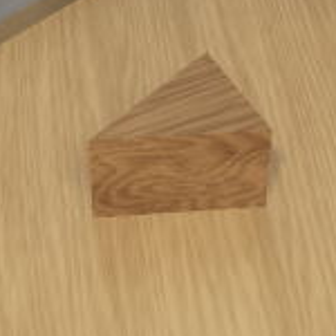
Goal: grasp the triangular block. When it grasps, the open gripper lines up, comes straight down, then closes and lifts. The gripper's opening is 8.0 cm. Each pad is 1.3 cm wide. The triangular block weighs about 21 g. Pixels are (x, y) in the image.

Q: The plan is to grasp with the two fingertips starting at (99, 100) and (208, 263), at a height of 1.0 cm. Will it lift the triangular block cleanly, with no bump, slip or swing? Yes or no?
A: Yes
